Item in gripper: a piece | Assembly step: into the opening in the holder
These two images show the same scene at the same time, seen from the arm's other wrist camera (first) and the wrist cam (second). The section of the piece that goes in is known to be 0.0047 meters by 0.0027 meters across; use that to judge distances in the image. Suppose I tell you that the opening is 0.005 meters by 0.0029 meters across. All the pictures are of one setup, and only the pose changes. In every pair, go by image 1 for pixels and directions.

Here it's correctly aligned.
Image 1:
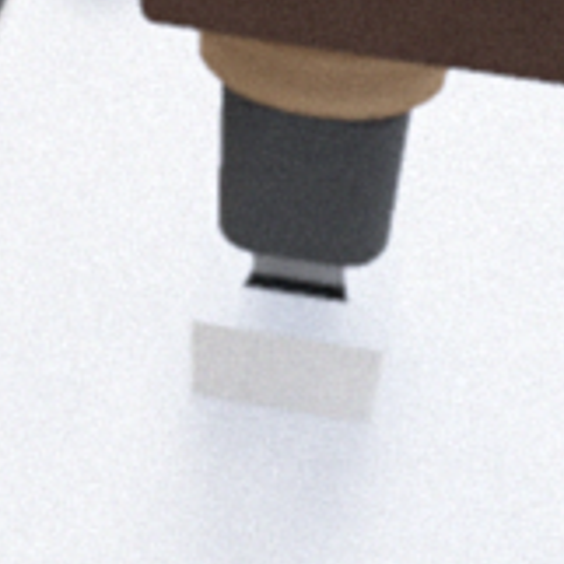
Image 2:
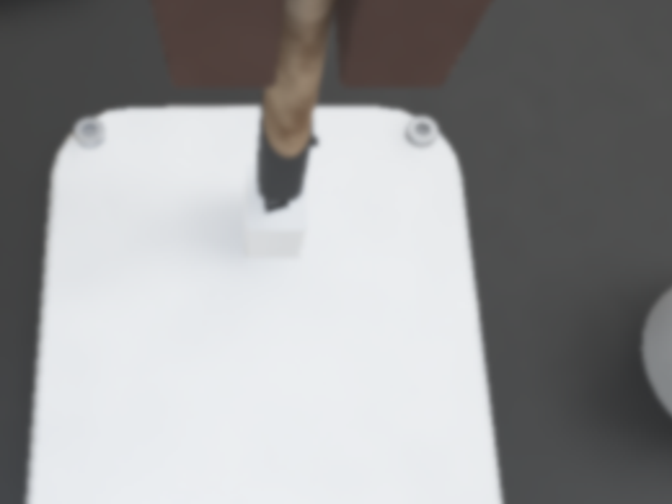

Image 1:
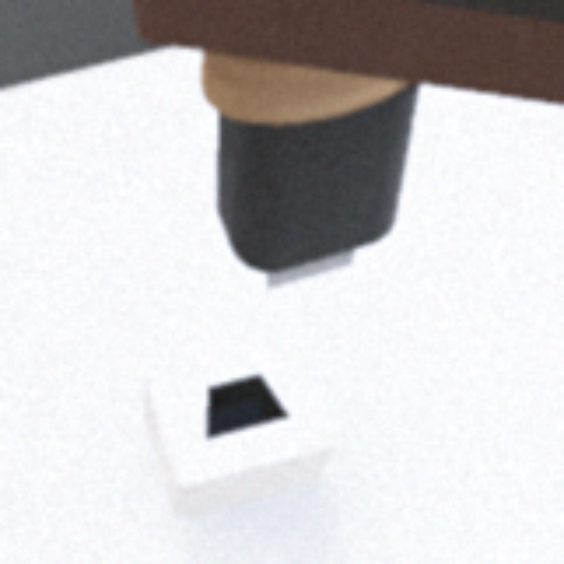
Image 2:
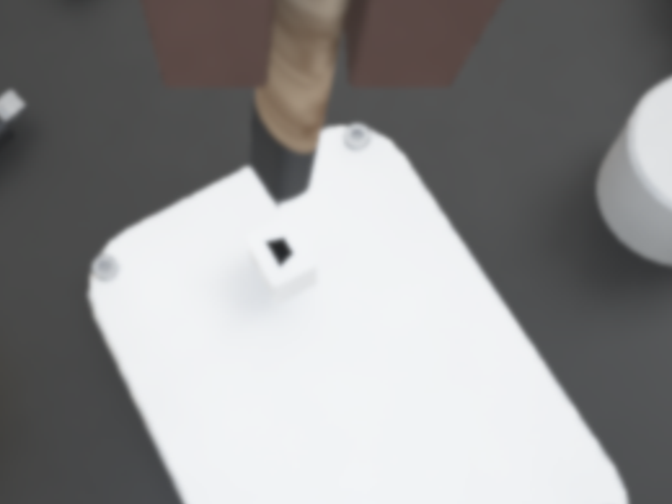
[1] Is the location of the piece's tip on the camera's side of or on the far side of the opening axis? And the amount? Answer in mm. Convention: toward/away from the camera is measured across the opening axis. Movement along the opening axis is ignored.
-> 1.0 mm to the far side
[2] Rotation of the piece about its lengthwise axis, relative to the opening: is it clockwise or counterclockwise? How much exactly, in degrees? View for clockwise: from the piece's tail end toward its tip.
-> 2 degrees counterclockwise
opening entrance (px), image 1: [241, 404]
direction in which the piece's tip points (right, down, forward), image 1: [0.00, 0.37, 0.93]

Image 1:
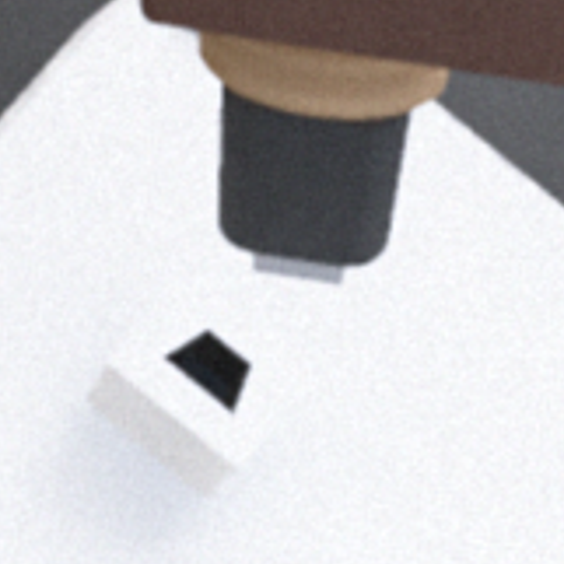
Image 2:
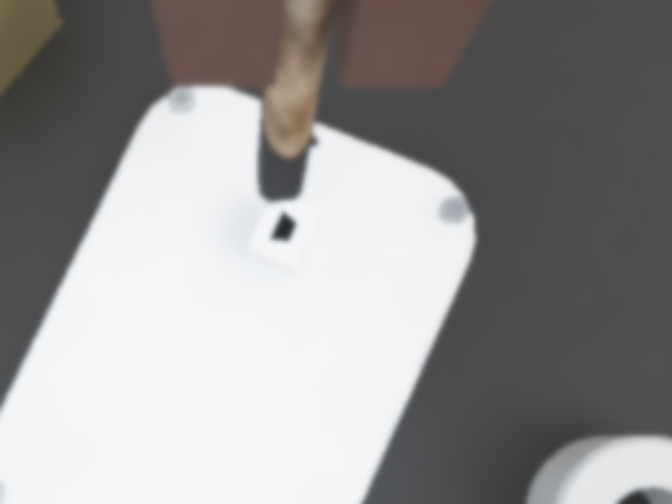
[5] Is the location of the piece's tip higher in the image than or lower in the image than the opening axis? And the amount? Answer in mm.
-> 0.1 mm lower
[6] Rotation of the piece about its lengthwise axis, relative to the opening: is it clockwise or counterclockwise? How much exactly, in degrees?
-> 26 degrees counterclockwise
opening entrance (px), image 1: [214, 366]
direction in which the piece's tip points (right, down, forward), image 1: [0.00, 0.37, 0.93]

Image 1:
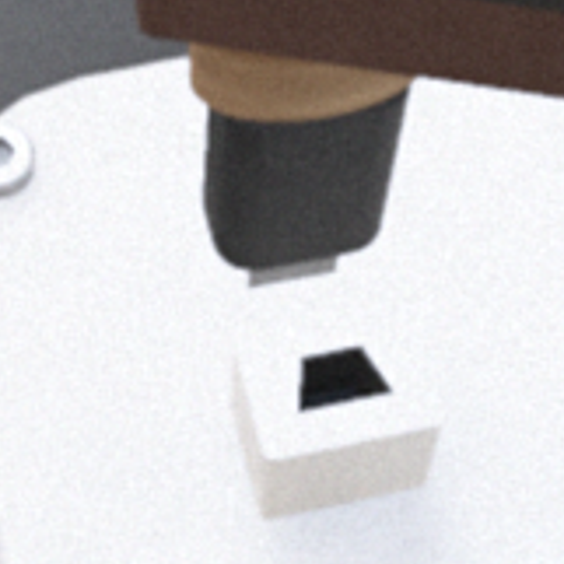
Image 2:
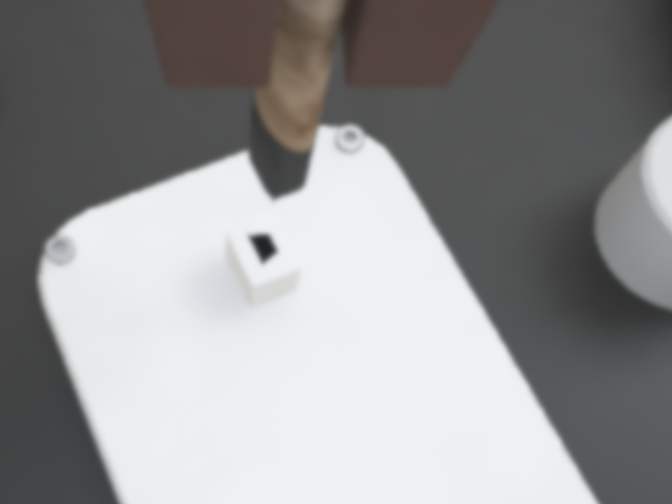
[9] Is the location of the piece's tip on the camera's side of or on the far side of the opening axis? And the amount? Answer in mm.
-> 1.0 mm to the far side
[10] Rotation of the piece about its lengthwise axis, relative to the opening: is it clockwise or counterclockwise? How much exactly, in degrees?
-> 1 degree clockwise
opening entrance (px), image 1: [338, 376]
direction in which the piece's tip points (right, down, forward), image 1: [-0.02, 0.37, 0.93]
